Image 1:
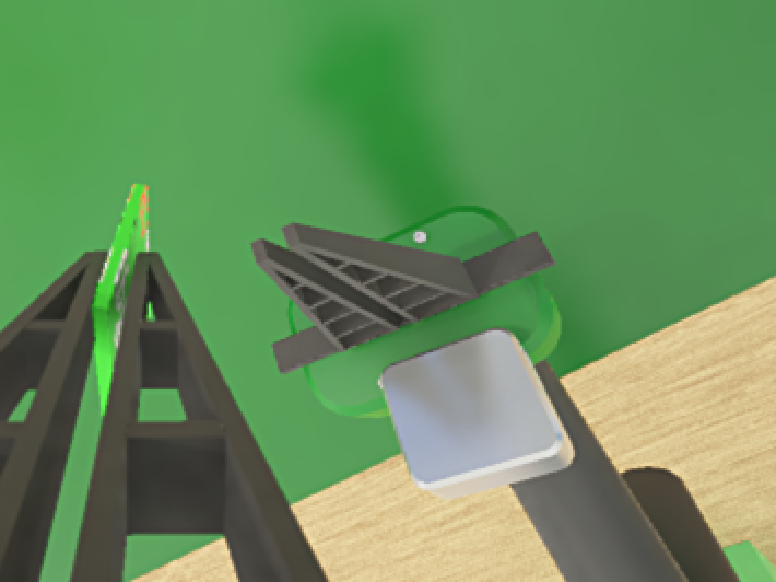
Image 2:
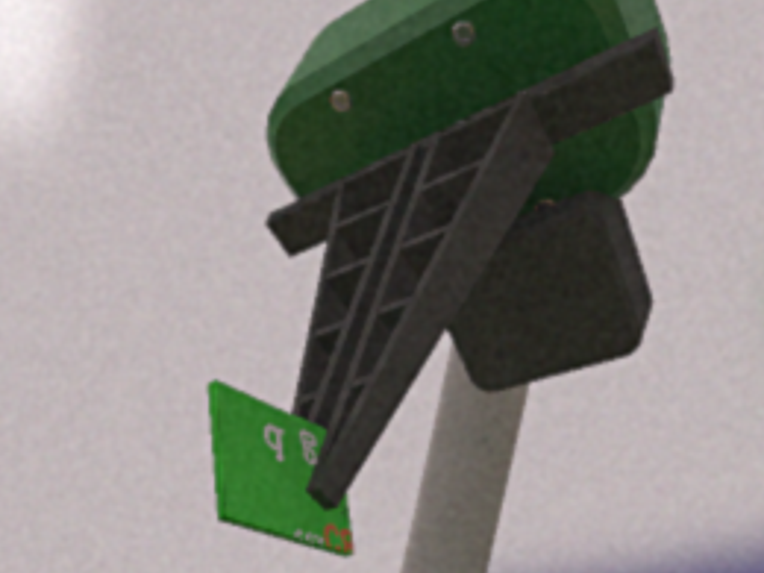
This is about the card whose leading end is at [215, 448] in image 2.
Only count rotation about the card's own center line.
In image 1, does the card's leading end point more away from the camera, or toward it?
Away
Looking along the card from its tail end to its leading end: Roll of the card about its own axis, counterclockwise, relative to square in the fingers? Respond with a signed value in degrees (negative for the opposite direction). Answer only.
-9.4
